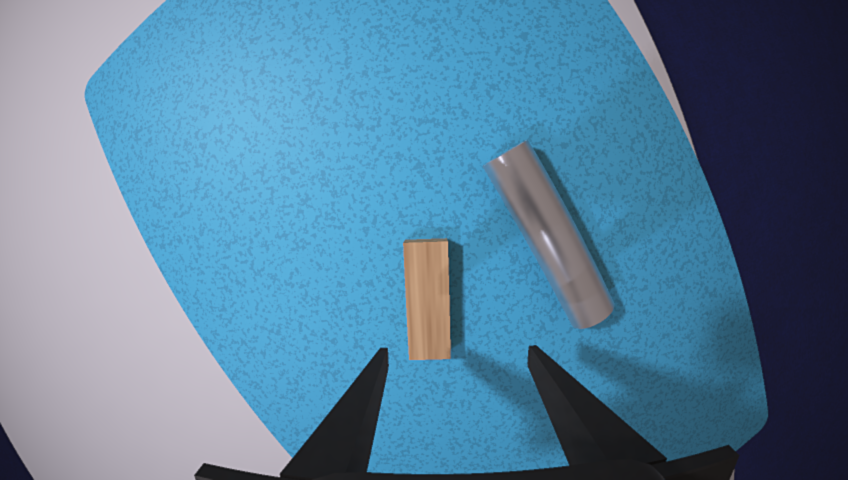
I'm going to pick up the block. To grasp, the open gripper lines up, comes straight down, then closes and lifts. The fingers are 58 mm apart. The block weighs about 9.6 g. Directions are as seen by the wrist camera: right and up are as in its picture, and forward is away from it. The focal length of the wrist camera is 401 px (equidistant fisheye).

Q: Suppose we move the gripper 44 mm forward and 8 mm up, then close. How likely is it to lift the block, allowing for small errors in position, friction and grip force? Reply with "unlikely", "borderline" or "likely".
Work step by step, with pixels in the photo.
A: Open fingertips: (396, 317) and (508, 316)
Their height above the table: 8 mm
Way in: clear.
The fingers overlap it by 3 mm from their tips.
Width at the pads: 22 mm
Once gripped, the pads press on it about 5° from head-on.
Weight: about 9.6 g
Center of mass: (427, 300), 9 mm horizontally from the middle of where it's gripped
The pads can hold that.
Answer: likely
